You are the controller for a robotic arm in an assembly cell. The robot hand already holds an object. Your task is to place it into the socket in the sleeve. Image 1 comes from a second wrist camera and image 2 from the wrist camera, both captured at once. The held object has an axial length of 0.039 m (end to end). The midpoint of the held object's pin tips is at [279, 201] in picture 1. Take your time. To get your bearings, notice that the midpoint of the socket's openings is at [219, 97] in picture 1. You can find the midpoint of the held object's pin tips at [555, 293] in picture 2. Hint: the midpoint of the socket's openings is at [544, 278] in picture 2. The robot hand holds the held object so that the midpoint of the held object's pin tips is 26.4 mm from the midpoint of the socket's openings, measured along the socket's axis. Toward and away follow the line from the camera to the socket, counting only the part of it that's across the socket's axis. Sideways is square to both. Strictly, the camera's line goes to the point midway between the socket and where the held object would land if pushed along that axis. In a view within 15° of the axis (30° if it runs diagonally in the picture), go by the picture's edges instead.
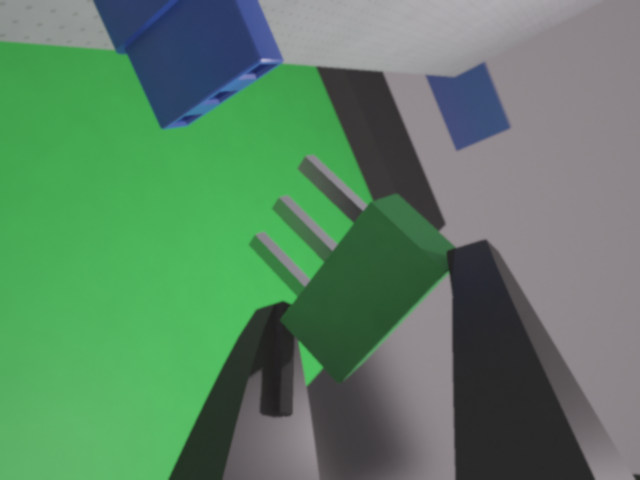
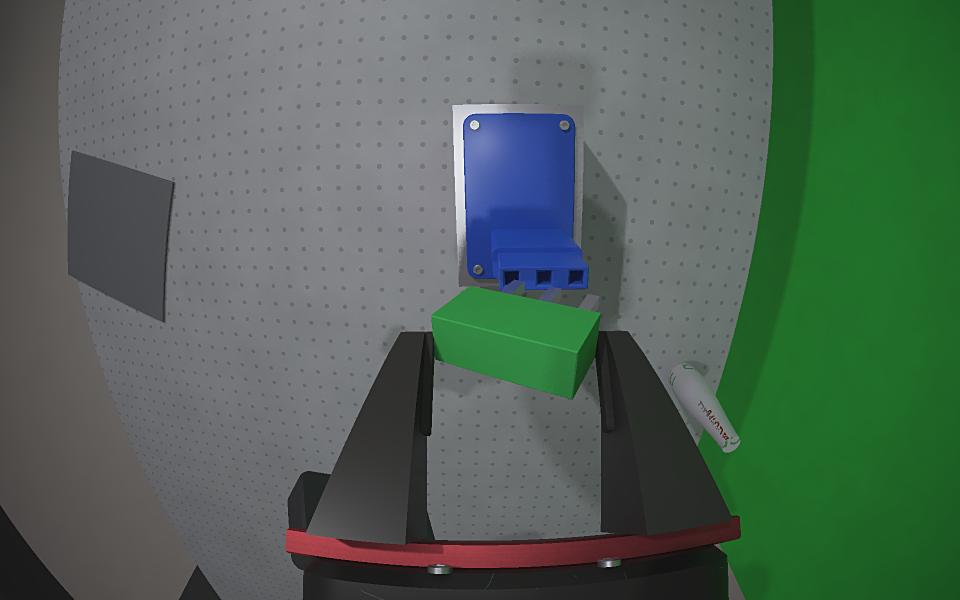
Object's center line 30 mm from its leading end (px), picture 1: [370, 293]
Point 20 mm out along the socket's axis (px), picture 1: [256, 180]
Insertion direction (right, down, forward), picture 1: [-0.40, -0.91, -0.08]
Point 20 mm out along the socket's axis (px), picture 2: [553, 298]
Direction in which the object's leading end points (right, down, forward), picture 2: [0.48, -0.39, 0.79]
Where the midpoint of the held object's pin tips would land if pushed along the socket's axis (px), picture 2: [543, 267]
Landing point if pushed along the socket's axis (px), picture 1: [232, 95]
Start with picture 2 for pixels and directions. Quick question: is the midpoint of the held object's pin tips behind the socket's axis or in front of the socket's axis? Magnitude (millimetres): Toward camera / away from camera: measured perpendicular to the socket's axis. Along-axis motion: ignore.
In front, 4 mm
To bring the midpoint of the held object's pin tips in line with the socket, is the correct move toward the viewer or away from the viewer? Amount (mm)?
Away, 4 mm
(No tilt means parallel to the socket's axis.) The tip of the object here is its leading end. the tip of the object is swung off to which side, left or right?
right
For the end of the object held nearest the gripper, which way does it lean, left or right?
left
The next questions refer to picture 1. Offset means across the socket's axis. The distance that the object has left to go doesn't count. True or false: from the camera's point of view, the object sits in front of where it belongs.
False
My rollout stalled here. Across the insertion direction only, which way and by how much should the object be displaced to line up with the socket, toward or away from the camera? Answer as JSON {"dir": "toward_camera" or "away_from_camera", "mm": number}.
{"dir": "toward_camera", "mm": 3}
